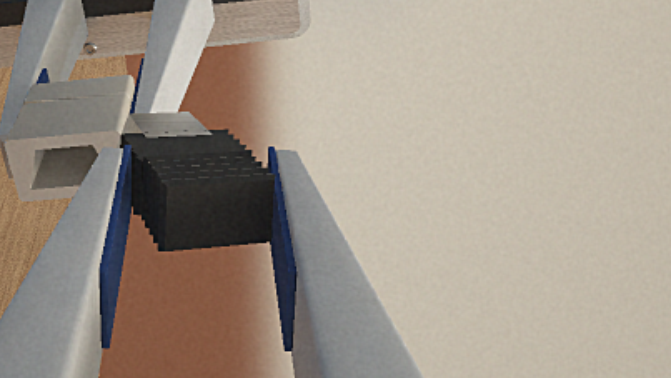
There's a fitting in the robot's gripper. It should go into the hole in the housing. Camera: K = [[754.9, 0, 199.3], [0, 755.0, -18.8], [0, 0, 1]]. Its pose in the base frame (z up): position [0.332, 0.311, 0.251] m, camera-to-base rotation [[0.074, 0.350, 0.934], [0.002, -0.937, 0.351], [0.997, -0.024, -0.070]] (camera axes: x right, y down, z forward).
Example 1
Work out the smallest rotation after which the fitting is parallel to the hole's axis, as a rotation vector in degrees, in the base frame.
[14, -14, 15]
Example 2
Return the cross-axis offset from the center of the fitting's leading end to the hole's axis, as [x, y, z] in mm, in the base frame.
[9.3, -10.5, -22.9]
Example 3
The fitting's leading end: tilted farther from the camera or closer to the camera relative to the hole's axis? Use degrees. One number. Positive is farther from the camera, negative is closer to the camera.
21
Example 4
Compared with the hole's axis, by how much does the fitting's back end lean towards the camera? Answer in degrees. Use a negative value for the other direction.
21
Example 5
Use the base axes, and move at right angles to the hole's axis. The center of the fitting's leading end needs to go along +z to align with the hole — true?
No
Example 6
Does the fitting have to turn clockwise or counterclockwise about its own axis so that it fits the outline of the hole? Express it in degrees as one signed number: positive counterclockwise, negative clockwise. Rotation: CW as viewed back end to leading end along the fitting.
12
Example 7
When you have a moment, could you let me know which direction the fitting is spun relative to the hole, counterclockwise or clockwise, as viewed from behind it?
Clockwise
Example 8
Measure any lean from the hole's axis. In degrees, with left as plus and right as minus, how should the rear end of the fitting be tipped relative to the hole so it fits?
+14°
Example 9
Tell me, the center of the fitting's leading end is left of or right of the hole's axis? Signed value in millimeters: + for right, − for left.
17.8
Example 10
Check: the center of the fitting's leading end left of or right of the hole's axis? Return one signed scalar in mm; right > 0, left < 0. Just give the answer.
17.8
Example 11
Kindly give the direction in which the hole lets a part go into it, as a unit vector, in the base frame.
[0.73, 0.68, -0.02]
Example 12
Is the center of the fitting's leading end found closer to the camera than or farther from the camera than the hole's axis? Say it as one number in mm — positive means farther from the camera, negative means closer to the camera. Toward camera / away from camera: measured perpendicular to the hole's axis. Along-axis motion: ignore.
-20.1
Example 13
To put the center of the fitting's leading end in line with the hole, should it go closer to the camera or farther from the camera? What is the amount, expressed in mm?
Farther, 20.1 mm
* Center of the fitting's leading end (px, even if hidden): (157, 135)
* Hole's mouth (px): (68, 167)
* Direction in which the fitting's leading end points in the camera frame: [-0.29, -0.10, 0.95]
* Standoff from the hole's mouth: 8.5 mm
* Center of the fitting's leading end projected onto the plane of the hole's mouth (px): (160, 114)
